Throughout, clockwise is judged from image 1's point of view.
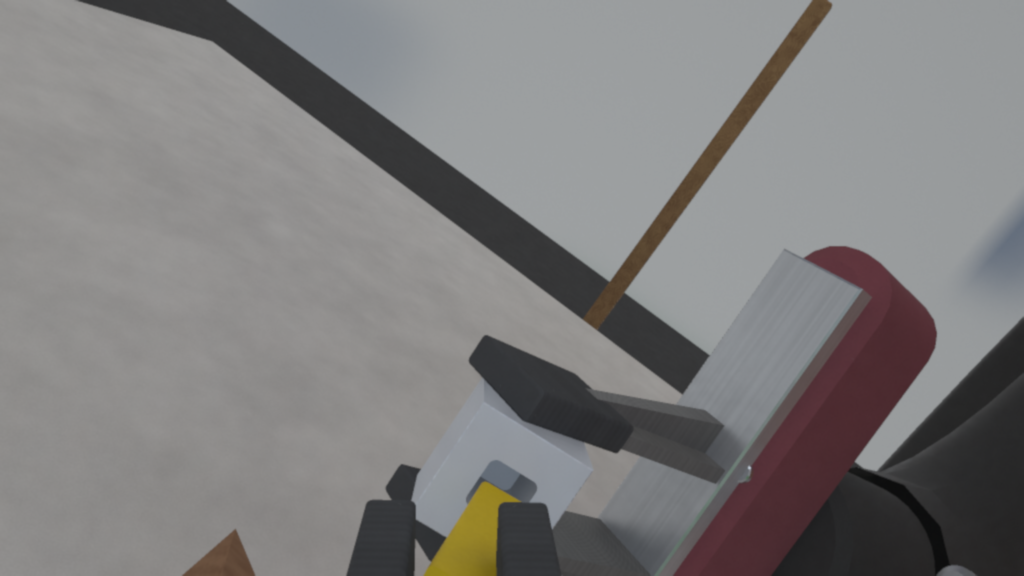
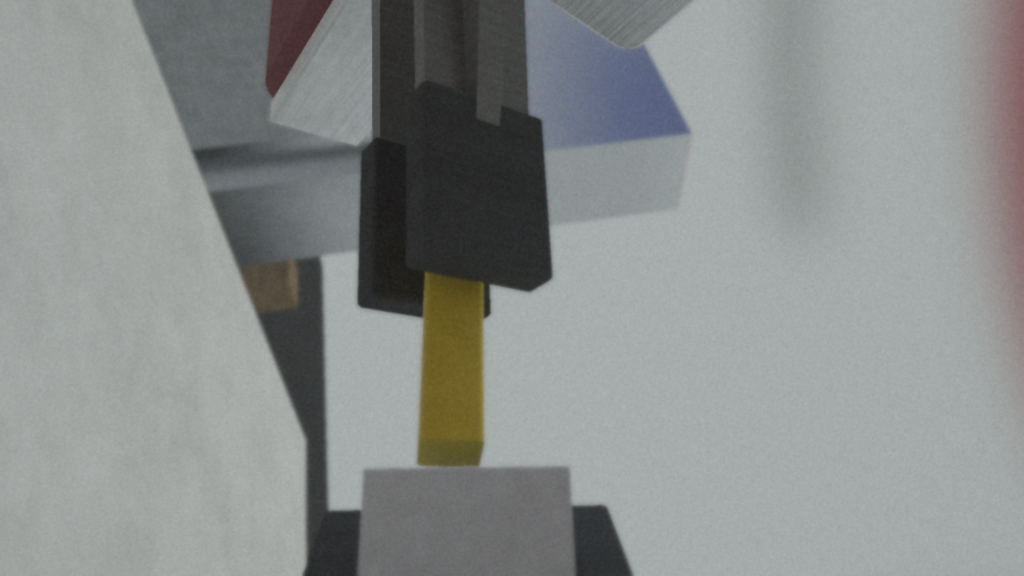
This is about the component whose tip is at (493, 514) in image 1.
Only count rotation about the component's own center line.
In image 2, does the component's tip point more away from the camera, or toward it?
Toward

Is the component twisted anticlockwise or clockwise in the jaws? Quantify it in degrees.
Clockwise, 26°
